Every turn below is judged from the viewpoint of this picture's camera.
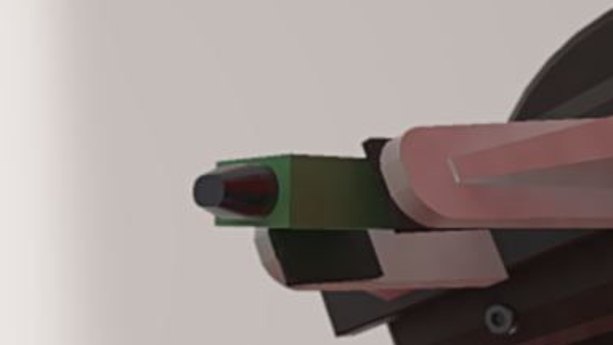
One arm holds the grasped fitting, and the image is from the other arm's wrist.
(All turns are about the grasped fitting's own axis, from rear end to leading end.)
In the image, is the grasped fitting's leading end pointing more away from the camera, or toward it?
toward
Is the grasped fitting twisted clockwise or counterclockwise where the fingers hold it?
clockwise
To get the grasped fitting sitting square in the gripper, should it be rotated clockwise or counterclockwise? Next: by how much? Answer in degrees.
23° counterclockwise
